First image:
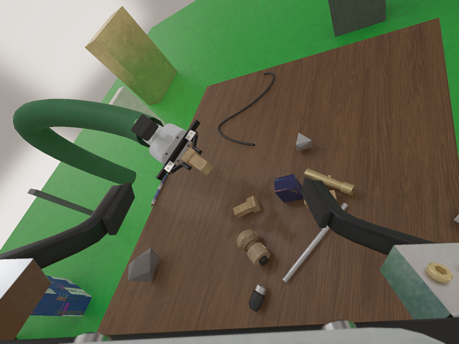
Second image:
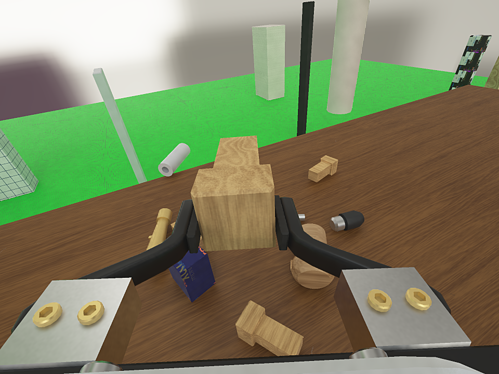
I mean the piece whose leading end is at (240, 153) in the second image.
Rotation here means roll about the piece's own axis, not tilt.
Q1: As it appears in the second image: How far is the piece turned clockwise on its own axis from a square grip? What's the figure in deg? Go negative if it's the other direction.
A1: -4

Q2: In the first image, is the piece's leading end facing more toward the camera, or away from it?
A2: toward

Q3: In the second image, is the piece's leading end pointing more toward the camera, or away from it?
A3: away
